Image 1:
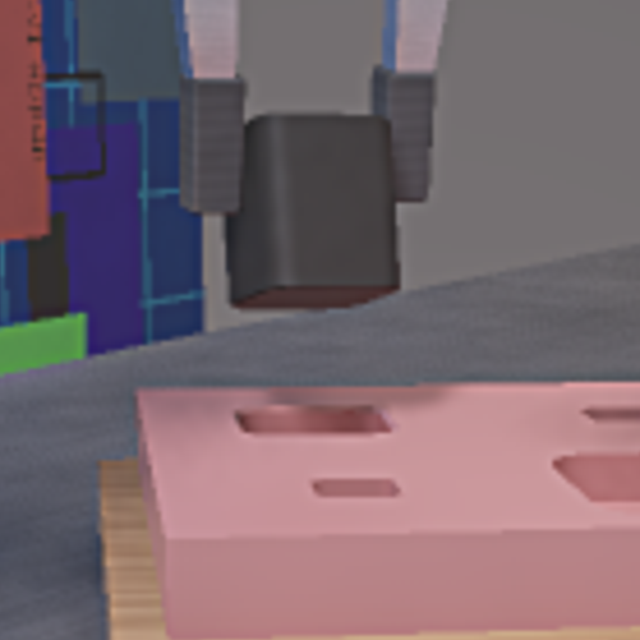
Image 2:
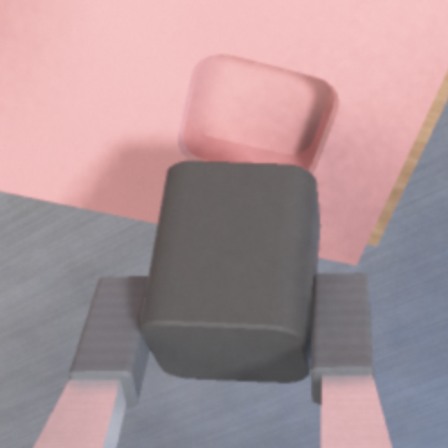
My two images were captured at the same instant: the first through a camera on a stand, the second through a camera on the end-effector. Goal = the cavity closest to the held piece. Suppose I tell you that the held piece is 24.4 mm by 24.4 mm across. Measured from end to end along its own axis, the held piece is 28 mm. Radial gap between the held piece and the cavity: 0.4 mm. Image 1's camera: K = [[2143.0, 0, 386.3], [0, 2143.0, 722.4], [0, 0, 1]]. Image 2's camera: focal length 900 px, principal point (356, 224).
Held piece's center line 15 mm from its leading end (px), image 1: (308, 209)
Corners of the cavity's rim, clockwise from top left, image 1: (235, 407), (377, 405), (398, 432), (247, 435)
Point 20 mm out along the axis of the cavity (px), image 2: (247, 197)
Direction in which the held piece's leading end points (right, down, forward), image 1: [0.07, 1.00, 0.06]
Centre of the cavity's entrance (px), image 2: (256, 123)
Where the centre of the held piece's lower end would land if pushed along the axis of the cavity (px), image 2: (256, 123)
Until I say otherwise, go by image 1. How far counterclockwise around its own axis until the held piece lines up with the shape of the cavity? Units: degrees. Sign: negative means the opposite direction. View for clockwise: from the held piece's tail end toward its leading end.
-17
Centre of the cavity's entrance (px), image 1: (314, 419)
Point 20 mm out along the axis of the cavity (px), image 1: (314, 301)
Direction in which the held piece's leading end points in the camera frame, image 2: [0.05, -0.87, 0.48]
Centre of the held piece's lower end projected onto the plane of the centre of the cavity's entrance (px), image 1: (314, 419)
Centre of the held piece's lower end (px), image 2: (247, 199)
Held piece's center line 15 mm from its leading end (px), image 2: (237, 279)
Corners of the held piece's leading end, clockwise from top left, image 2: (165, 159), (313, 164), (319, 234), (190, 229)
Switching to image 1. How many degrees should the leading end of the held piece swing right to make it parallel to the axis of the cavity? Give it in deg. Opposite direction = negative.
-4
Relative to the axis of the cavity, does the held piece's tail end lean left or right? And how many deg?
4° left
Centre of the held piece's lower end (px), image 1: (314, 299)
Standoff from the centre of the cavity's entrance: 2.04 cm
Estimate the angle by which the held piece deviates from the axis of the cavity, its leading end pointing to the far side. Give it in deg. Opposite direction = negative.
-16
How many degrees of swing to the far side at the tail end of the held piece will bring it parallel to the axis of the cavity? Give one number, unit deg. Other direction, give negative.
-16
